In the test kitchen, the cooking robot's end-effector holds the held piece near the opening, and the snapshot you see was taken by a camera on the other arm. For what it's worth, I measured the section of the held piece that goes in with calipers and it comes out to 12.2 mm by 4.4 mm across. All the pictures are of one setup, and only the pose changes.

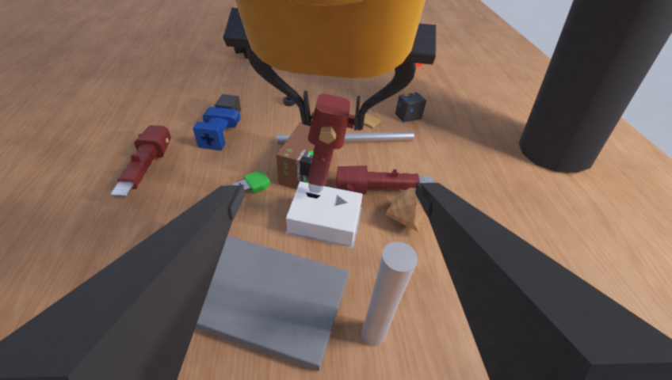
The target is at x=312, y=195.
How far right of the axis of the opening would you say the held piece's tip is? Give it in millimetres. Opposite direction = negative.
1.9
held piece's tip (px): x=315, y=190
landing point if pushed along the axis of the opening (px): x=315, y=193

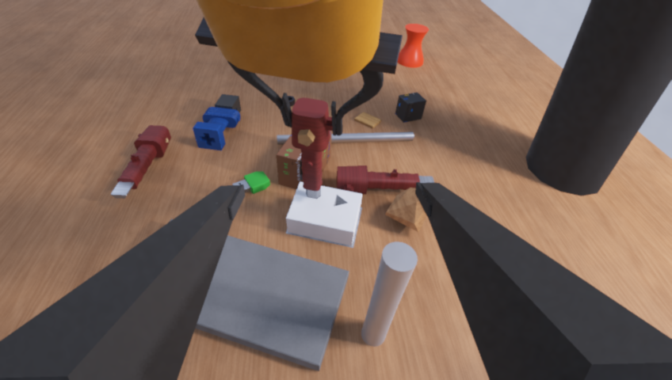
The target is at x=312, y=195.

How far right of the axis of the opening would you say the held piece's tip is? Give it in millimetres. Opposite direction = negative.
0.0
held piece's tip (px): x=312, y=195
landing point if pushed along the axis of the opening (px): x=312, y=195

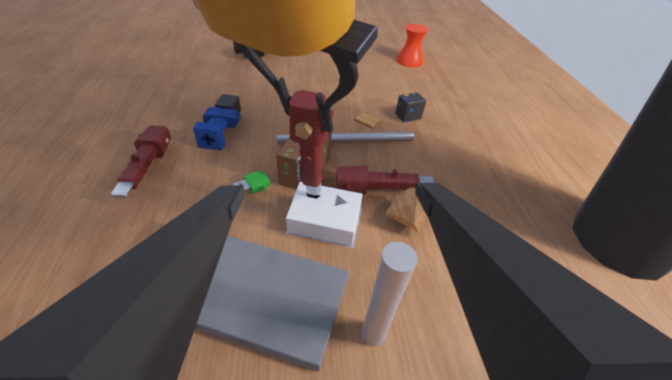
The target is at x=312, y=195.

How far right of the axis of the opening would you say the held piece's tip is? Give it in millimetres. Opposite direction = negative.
0.0
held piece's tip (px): x=312, y=192
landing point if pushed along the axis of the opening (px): x=312, y=195

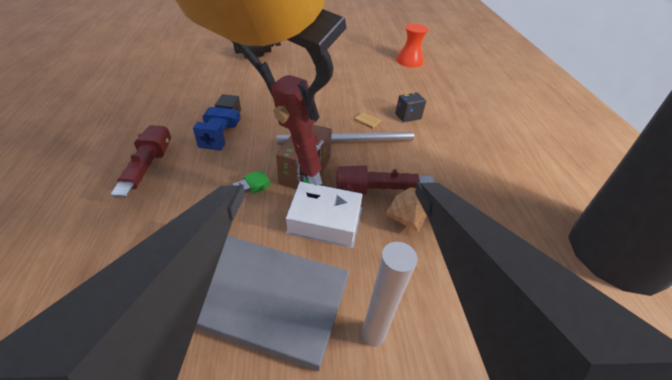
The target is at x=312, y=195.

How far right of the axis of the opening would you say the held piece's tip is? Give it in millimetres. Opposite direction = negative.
1.6
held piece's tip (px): x=314, y=182
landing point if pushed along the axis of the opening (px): x=314, y=190

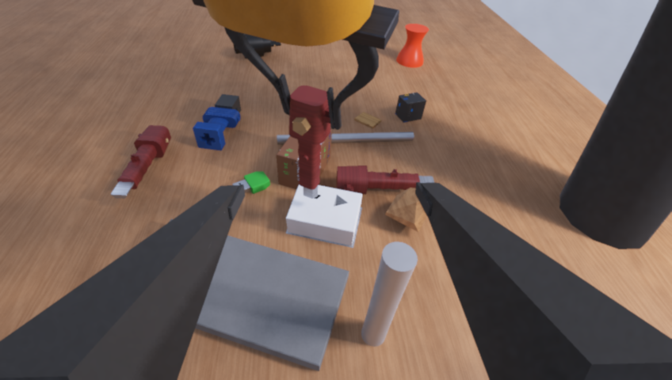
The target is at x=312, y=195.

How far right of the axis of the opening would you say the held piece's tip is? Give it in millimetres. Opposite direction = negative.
-2.8
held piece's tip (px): x=309, y=195
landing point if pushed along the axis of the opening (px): x=309, y=203

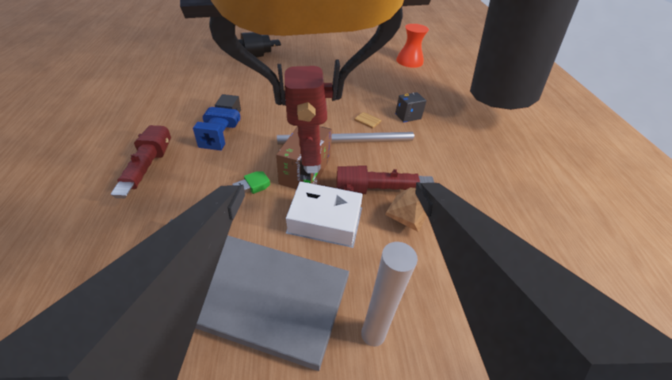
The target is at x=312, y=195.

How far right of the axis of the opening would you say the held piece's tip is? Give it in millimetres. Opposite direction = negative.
0.2
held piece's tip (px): x=312, y=170
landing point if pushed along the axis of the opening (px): x=313, y=193

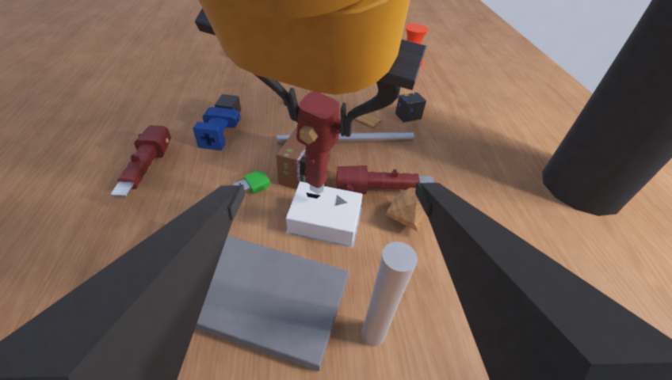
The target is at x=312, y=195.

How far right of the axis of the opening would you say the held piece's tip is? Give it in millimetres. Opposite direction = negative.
2.0
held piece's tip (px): x=315, y=190
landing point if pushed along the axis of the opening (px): x=315, y=199

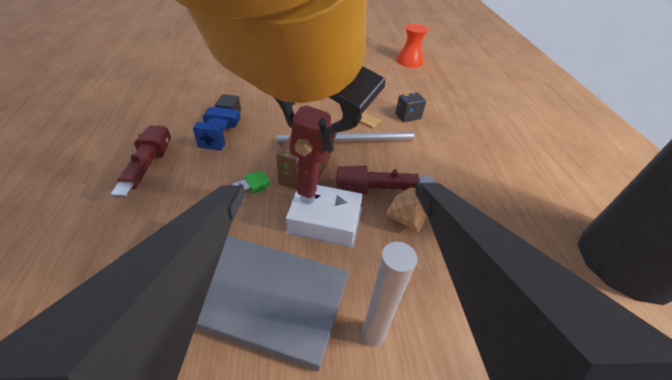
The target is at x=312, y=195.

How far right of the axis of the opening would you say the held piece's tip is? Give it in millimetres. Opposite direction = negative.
-5.5
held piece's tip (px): x=306, y=200
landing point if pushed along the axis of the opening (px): x=306, y=201
